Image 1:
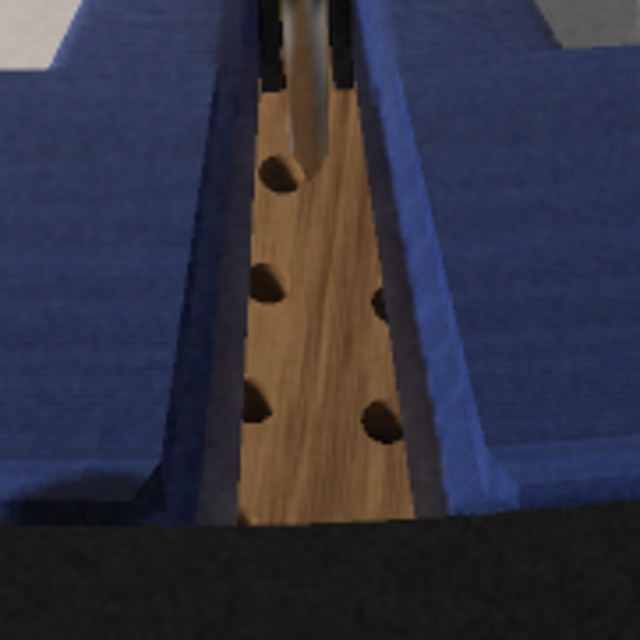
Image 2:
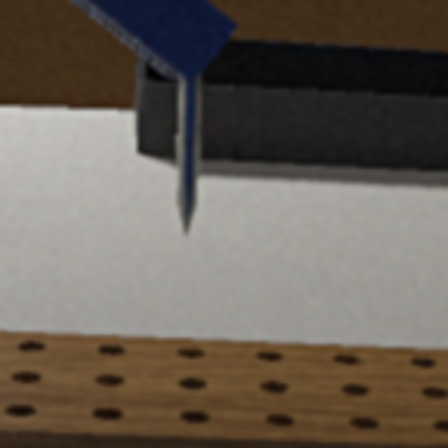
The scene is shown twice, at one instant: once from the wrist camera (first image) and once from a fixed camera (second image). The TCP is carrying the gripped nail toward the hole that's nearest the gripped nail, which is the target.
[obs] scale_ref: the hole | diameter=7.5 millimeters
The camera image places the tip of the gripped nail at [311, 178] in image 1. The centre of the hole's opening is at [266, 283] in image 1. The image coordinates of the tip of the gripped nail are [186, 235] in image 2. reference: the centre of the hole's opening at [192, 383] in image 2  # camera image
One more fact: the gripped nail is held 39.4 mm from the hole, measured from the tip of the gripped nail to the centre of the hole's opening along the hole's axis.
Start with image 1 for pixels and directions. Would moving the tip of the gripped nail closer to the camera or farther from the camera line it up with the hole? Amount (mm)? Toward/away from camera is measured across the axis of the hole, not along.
3.9 mm farther

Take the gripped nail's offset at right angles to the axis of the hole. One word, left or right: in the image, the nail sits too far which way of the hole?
right

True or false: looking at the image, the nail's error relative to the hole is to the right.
True

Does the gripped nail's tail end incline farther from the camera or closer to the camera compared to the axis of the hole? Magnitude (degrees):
3 deg closer

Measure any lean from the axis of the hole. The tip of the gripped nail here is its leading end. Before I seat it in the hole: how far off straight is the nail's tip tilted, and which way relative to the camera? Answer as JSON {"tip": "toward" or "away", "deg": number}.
{"tip": "away", "deg": 3}
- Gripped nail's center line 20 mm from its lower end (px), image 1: [307, 95]
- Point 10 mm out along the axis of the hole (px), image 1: [276, 253]
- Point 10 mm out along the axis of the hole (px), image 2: [195, 346]
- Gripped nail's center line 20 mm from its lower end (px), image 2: [188, 154]
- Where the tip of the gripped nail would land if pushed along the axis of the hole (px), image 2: [176, 384]
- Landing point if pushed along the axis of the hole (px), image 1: [268, 306]
